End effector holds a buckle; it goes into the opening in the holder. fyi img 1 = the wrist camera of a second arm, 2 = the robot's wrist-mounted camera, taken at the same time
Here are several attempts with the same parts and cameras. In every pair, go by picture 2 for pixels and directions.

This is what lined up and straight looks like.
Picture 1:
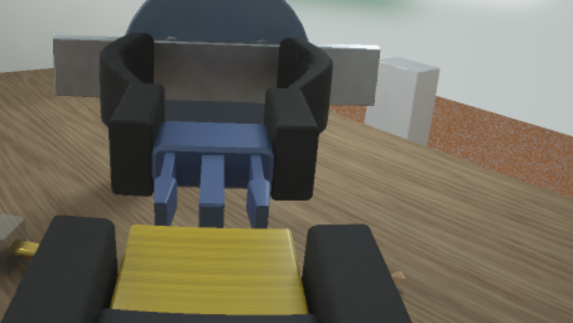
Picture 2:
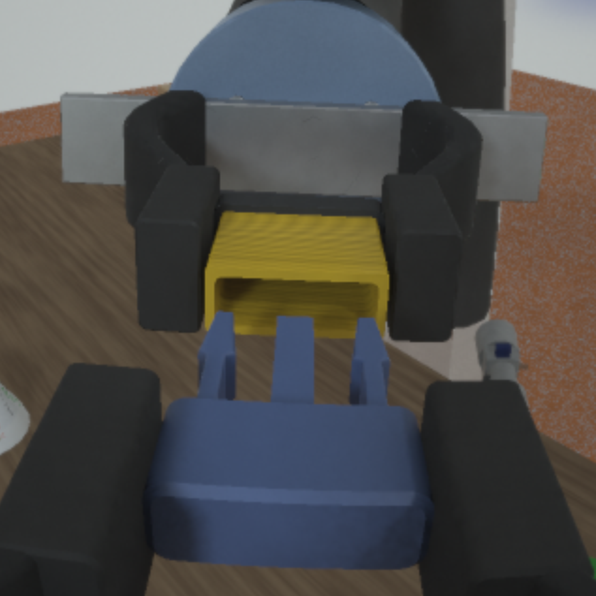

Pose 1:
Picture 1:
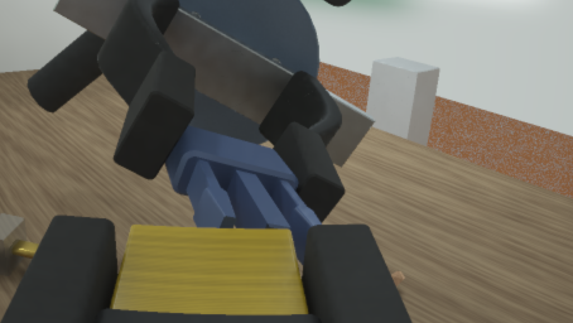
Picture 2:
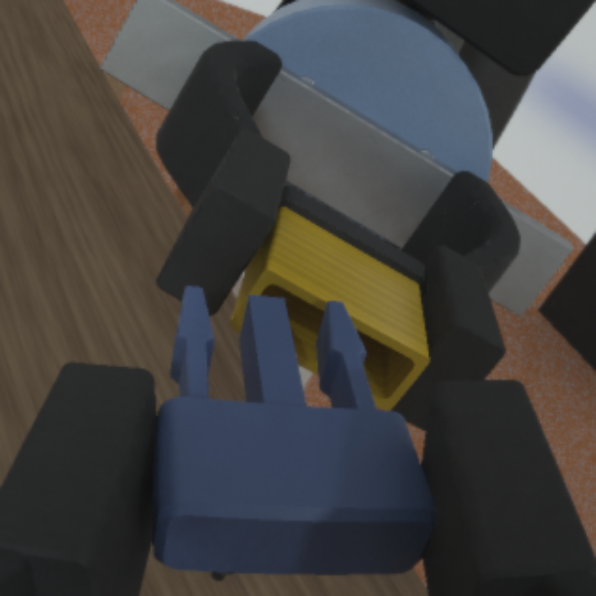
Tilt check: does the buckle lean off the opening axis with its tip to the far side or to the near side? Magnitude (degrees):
near side, 6°
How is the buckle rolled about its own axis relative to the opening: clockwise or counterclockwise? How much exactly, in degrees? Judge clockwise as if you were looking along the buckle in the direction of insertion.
counterclockwise, 19°
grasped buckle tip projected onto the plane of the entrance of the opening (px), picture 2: (263, 306)
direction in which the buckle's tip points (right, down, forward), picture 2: [-0.14, -0.38, 0.91]
